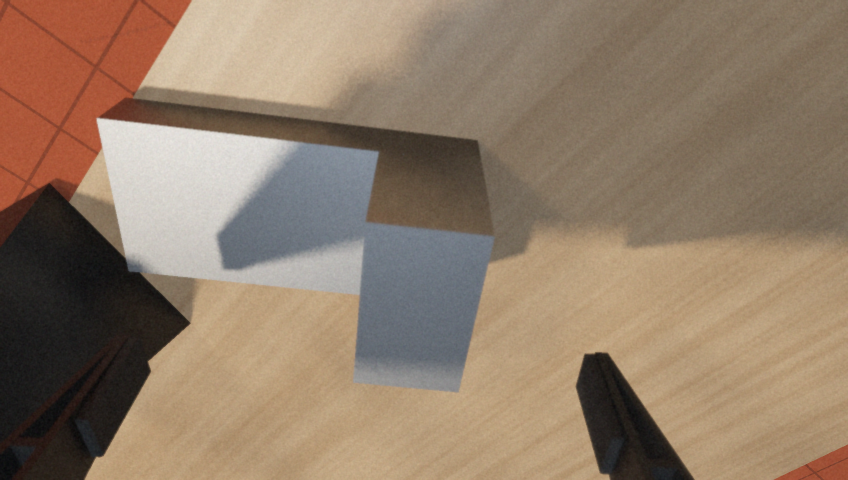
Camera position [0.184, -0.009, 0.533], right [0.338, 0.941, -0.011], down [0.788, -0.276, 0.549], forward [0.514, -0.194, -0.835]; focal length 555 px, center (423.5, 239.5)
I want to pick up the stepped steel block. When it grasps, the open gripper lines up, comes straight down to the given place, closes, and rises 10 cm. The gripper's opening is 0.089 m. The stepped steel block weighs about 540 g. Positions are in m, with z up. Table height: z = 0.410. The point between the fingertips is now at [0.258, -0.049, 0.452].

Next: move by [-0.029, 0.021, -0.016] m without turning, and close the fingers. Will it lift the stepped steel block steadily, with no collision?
Yes
